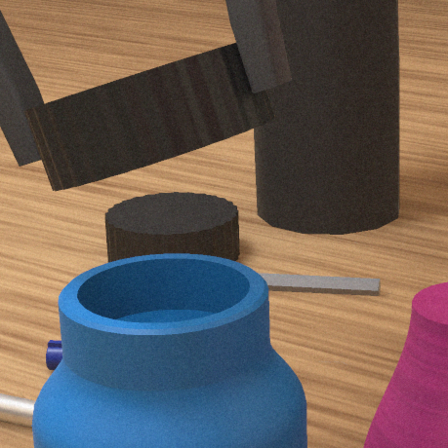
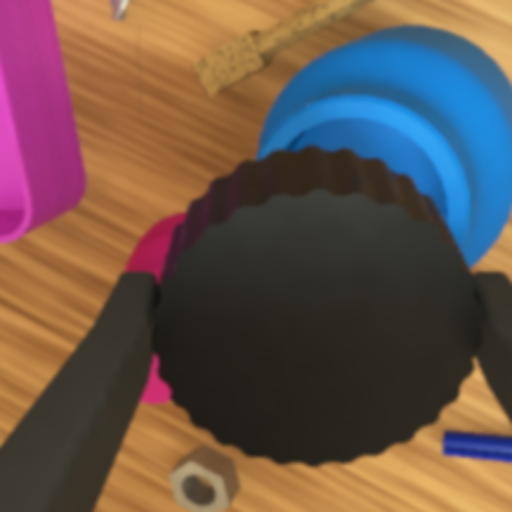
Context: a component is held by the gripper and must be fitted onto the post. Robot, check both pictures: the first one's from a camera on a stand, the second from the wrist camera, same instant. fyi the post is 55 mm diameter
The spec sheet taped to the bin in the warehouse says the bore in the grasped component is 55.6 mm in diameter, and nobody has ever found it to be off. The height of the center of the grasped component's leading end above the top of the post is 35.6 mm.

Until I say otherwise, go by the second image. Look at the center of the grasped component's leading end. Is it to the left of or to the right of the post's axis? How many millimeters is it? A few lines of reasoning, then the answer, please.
Leading end at (309,284), post at (353,210)
Gap along the axis ≈ 35.6 mm
Pushed straight on, it lands at (349,229)
Its miss has a component of 2.2 px to the left
Scale that way ≈ 4.04 px/mm
Offset = 2.2 / 4.04 = 0.5 mm
=> left, 0.5 mm

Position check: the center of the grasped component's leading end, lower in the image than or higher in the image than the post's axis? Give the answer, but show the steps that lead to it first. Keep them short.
Leading end at (309,284), post at (353,210)
Gap along the axis ≈ 35.6 mm
Pushed straight on, it lands at (349,229)
Its miss has a component of 19.5 px toward the bottom of the picture
Scale that way ≈ 3.9 px/mm
Offset = 19.5 / 3.9 = 5.0 mm
=> lower

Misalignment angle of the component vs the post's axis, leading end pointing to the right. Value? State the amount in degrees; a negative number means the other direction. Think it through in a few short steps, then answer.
Leading end at (309,284)
20 mm back along its center line: (315,340)
If it were straight, that would be at (279,326)
The difference has a component of 35.2 px to the right
At about 5.36 px/mm, that's 35.2 / 5.36 = 6.6 mm
Its rear end leans asin(6.6 / 20) = 19° that way, so its leading end points to the left
=> -19

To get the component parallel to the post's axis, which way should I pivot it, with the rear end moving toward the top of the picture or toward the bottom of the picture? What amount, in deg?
up, 7°
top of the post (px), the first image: (164,288)
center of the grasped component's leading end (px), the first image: (165,153)
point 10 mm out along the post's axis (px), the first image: (162,253)
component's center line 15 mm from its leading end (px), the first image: (145,97)
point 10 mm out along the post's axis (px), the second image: (343,223)
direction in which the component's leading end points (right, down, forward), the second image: [0.00, -0.49, 0.87]
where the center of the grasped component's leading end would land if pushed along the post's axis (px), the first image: (172,281)

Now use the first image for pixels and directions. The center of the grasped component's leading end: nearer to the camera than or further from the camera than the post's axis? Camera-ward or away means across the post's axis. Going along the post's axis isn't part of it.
further
